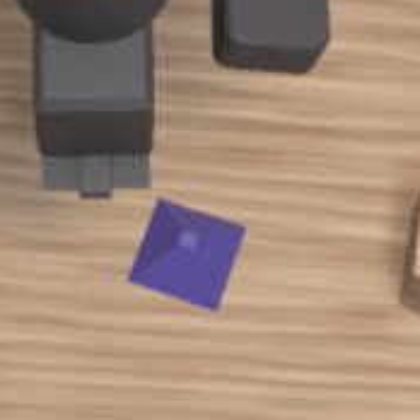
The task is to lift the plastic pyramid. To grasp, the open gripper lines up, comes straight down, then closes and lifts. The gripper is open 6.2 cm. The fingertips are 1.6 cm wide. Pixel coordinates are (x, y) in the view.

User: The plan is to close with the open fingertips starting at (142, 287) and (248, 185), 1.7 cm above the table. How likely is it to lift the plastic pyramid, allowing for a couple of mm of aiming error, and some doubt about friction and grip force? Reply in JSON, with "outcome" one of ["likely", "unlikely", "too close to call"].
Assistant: {"outcome": "unlikely"}
